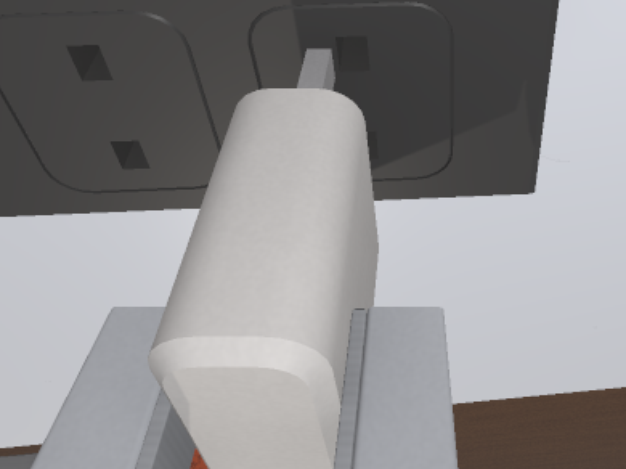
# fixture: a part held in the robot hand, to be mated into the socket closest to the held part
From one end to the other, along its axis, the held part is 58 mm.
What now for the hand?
Swing the part's tail end 3.2° to the right, pivoting on its tip. Move the part 5.1 mm to the right and 2.0 mm toward the viewer. Then slide it straight in.

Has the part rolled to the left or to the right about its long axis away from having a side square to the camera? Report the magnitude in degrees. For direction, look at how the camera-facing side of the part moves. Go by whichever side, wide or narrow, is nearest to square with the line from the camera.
Left, 14.5°

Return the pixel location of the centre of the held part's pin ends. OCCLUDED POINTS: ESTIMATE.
[329, 109]

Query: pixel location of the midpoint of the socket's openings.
[358, 102]

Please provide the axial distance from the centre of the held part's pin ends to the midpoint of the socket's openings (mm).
0.2 mm

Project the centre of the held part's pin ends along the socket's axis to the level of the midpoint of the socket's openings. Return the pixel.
[329, 108]

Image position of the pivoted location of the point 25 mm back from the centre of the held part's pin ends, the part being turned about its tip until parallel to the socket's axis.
[316, 220]
